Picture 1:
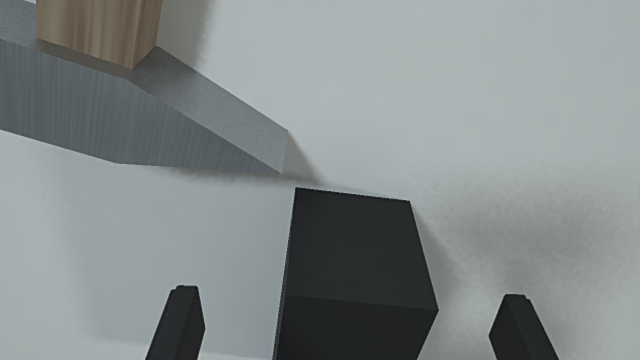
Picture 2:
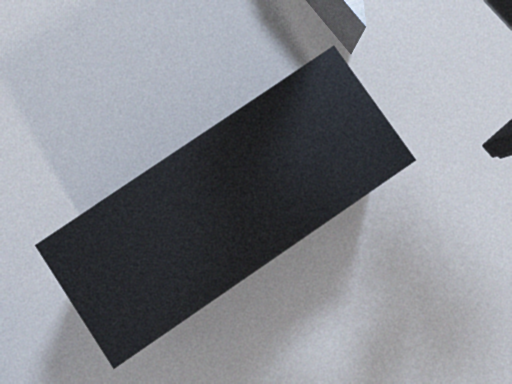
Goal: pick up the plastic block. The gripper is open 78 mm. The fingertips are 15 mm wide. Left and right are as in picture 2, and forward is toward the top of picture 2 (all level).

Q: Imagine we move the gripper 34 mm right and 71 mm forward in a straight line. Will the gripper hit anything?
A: No
